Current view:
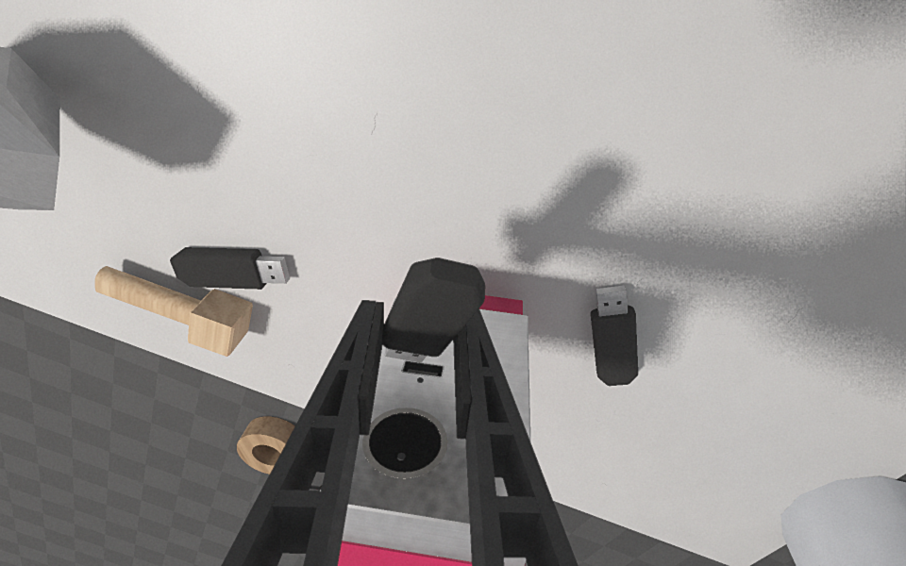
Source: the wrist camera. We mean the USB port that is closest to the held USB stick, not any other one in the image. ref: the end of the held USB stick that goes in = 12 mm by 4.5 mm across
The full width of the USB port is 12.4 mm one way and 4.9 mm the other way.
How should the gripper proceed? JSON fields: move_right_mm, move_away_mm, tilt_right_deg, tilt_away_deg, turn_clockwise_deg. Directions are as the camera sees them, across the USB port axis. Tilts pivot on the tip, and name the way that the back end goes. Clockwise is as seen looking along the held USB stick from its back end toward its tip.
{"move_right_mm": 6.2, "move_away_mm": -2.3, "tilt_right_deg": -12, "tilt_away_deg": 28, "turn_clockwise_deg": 8}
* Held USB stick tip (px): [404, 353]
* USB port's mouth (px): [423, 368]
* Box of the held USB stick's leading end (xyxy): [384, 343, 423, 363]
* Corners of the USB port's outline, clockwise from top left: [405, 360], [443, 366], [441, 377], [402, 371]
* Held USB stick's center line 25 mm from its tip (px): [423, 322]
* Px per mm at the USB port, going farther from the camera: 2.2
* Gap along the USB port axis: 4.2 mm
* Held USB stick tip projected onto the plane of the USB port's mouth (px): [403, 363]
